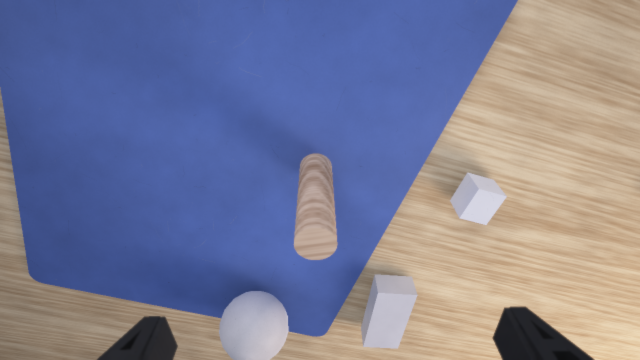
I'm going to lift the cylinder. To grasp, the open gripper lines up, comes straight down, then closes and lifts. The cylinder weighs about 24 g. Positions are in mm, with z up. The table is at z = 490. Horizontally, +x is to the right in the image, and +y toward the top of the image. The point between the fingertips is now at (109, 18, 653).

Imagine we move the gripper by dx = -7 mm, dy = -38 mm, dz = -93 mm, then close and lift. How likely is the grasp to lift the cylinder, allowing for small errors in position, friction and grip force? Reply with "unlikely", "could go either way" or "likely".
likely
